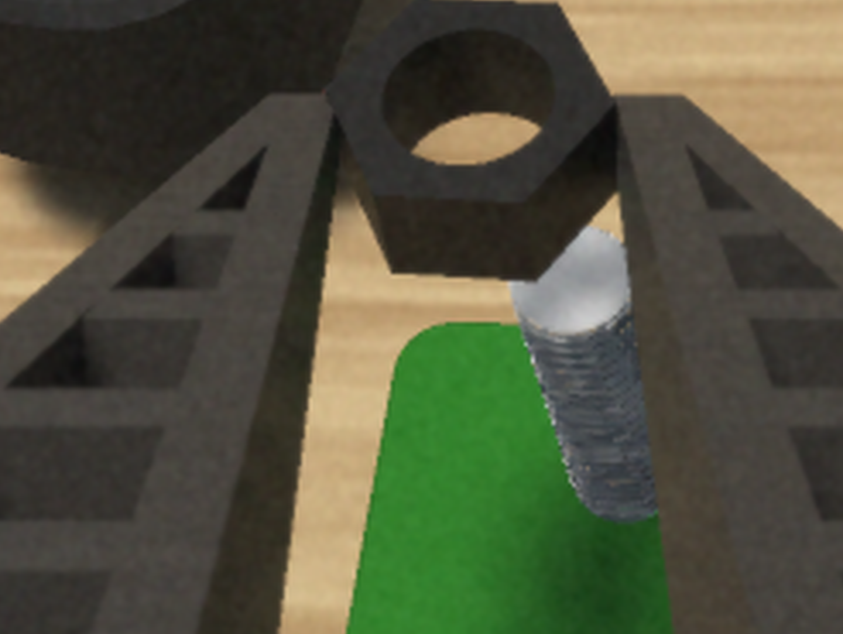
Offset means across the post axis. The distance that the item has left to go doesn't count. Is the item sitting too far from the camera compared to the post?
No

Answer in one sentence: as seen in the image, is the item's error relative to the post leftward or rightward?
Its error is leftward.

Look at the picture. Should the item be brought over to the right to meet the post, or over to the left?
right

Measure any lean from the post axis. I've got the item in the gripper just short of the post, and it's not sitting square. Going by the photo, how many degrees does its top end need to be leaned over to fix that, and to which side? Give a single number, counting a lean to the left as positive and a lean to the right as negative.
5°
